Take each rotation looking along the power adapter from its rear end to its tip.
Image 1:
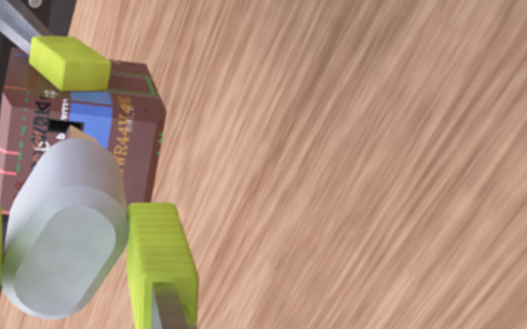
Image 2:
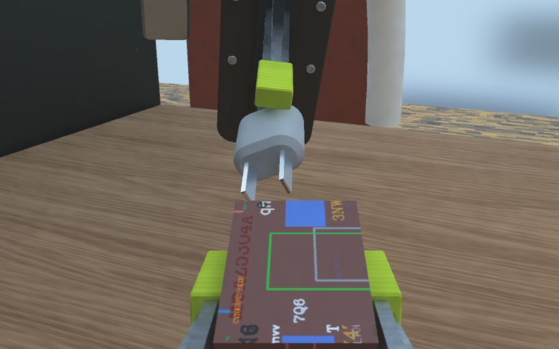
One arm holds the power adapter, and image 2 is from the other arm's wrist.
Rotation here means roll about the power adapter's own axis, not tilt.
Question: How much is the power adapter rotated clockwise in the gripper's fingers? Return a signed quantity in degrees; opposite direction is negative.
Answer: +30

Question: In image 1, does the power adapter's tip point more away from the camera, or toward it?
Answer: away

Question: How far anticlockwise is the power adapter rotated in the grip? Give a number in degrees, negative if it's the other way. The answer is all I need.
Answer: -30
